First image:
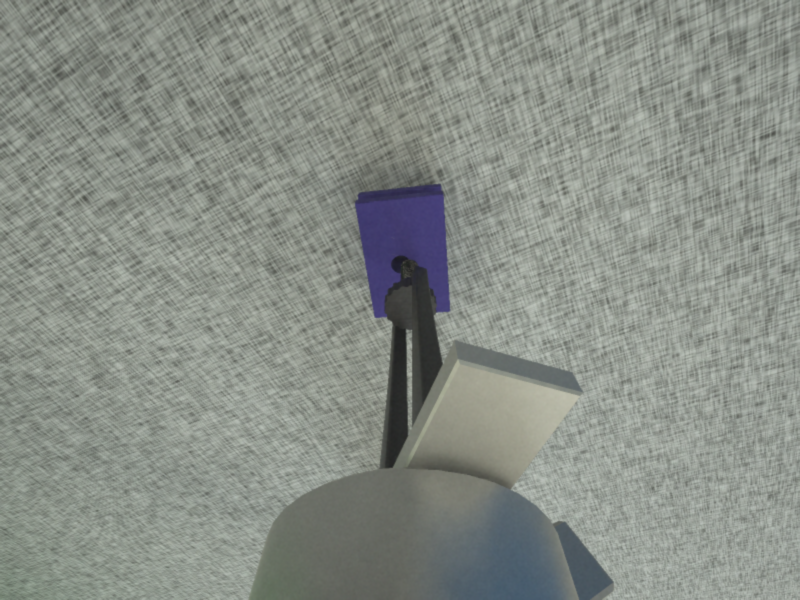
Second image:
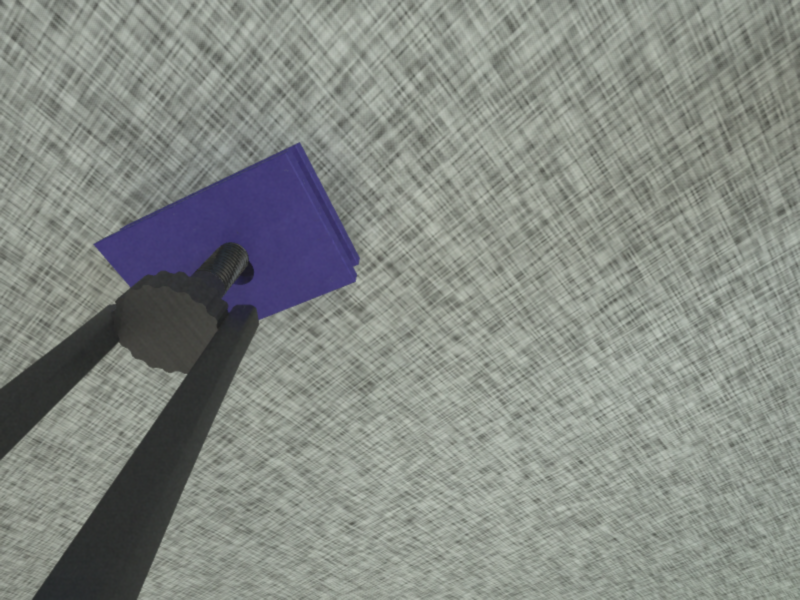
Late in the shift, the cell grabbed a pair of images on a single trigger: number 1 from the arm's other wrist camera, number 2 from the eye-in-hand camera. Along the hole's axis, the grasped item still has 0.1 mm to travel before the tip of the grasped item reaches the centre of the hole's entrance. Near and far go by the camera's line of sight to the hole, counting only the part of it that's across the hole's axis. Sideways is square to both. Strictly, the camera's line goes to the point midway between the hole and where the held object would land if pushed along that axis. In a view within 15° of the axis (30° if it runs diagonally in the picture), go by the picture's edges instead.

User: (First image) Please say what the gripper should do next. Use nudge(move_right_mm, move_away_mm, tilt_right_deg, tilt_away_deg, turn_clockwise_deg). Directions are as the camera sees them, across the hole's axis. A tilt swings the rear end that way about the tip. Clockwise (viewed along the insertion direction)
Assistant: nudge(-4.8, -1.4, 0, 0, 0)
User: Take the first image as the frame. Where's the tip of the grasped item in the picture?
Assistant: (409, 267)
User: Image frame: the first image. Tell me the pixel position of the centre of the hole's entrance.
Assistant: (401, 264)
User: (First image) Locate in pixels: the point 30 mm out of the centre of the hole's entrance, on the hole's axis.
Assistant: (400, 291)
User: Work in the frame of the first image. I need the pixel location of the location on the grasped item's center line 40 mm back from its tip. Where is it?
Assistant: (410, 305)
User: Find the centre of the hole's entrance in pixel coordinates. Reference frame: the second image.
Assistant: (237, 270)
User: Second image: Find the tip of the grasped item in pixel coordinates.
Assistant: (233, 256)
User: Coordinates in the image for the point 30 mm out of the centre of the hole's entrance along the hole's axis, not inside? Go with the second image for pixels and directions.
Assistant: (198, 319)
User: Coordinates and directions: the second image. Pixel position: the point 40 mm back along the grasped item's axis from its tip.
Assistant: (174, 324)
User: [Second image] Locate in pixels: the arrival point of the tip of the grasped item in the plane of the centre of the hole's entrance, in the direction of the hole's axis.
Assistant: (233, 255)
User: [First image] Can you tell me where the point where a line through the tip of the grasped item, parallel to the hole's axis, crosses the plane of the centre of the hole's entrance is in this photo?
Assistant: (409, 266)
